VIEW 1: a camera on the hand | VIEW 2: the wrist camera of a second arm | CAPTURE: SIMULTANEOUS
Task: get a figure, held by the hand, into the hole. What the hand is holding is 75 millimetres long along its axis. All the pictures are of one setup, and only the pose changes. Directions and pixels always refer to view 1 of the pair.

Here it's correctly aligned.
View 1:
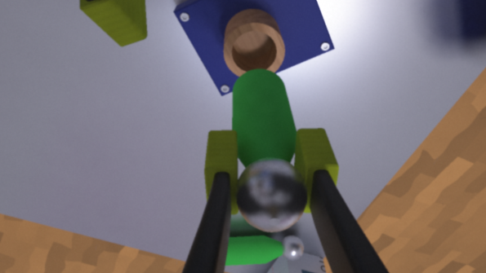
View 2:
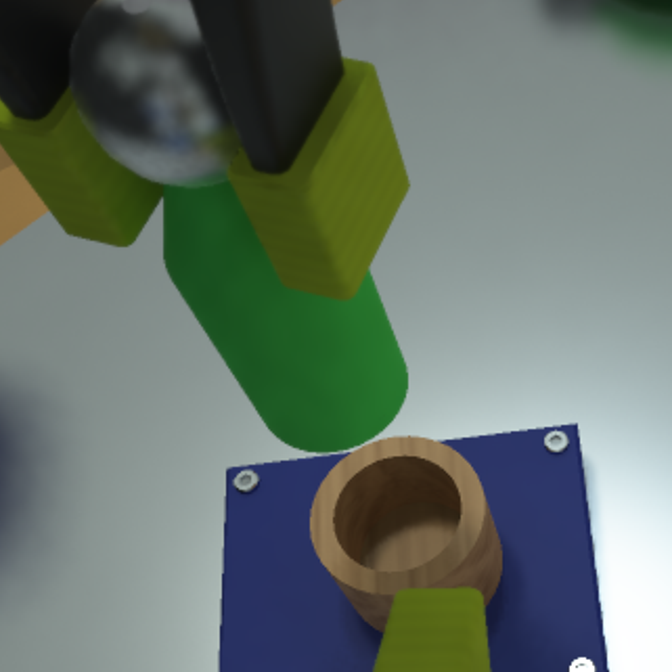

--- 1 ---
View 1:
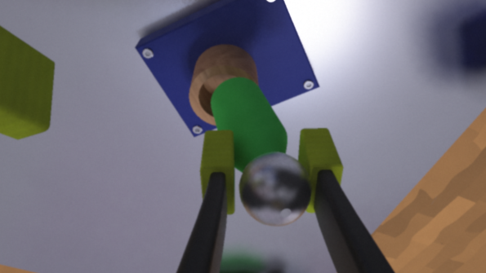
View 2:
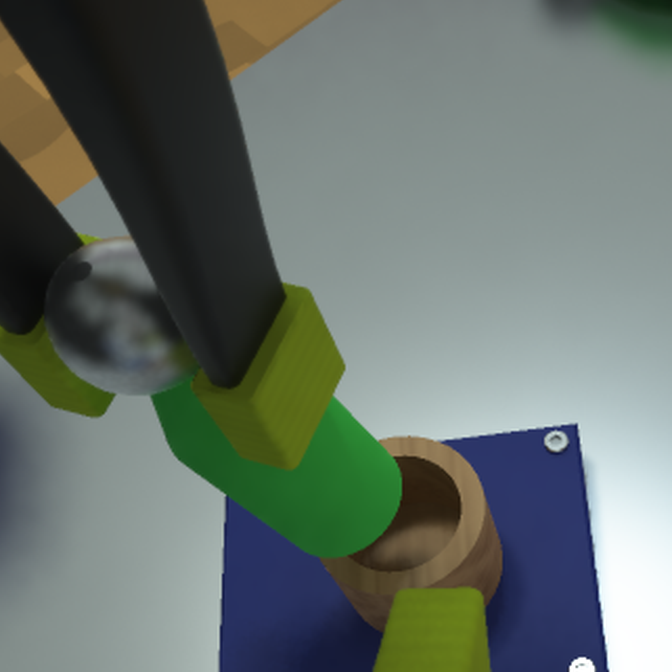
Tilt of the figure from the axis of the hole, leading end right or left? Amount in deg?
Left, 10°

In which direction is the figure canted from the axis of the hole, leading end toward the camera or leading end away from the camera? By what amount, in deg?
Away, 6°

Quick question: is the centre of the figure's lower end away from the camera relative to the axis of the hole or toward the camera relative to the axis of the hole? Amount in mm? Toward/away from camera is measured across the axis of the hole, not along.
Toward, 5 mm

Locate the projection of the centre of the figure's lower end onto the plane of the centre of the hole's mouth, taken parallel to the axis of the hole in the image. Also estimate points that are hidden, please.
[236, 88]

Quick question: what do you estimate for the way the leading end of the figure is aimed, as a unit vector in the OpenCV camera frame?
[-0.19, -0.40, 0.89]

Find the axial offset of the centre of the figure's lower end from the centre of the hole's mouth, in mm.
12 mm
